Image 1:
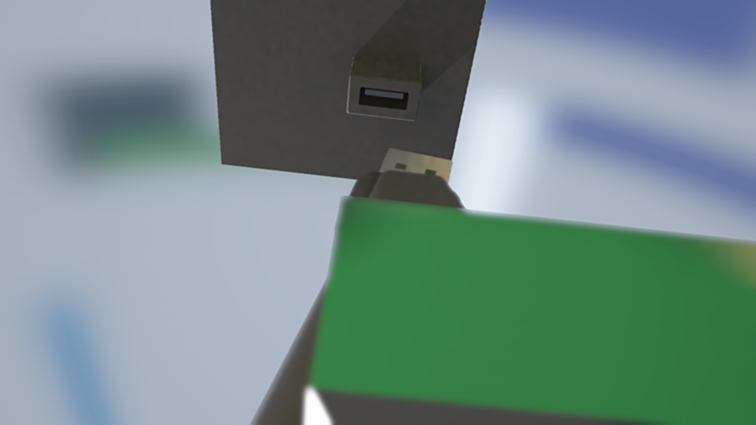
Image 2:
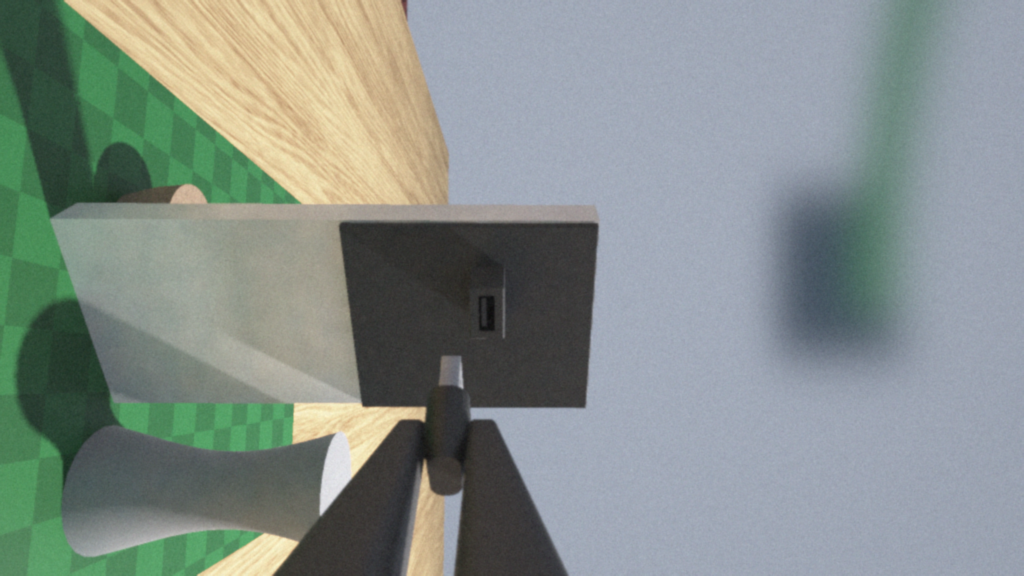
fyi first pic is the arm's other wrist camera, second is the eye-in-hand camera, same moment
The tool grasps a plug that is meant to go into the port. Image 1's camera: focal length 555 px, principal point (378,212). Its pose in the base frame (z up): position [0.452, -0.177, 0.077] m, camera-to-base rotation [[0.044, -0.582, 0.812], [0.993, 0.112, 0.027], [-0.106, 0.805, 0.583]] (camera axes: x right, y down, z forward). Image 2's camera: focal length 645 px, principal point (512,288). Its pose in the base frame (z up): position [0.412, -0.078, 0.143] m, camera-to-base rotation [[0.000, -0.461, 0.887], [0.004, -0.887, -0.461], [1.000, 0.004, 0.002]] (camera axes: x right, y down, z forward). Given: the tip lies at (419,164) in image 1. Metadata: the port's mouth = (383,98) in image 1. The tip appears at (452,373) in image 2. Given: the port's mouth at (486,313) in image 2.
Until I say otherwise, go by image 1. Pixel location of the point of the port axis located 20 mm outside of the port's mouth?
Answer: (380,135)
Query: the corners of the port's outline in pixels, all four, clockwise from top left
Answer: (360,86), (409,92), (406,110), (358,104)
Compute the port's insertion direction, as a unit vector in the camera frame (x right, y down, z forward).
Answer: [0.04, -0.58, 0.81]
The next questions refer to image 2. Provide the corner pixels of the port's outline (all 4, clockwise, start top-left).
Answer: (478,295), (494,295), (495,331), (479,331)
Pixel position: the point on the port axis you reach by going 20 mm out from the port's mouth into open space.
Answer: (484,349)
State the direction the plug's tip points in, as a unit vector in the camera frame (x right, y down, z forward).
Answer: [-0.02, -0.61, 0.79]
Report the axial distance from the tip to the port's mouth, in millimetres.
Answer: 41.8 mm
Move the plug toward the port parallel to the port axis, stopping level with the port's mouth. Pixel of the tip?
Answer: (464,292)
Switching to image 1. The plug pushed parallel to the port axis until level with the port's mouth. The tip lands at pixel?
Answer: (416,77)
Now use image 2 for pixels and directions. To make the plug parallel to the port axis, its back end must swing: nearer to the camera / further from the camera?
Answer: Nearer
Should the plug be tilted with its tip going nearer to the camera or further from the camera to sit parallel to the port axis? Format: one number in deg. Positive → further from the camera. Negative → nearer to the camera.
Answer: 10
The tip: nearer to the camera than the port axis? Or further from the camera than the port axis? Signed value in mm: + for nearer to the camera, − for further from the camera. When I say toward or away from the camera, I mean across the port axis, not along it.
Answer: 6.5
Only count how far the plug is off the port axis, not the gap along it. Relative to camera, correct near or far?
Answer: Far
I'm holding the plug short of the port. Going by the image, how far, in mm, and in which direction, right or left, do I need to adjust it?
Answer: 7.4 mm, right
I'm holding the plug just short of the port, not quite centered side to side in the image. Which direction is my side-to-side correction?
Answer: Rightward.
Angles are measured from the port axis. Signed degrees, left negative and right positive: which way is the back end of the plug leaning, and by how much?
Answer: +2°
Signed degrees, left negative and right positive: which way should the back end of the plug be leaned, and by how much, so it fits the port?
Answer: -2°
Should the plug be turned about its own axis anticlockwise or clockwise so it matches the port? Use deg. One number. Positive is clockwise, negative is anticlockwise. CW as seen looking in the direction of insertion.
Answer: 0
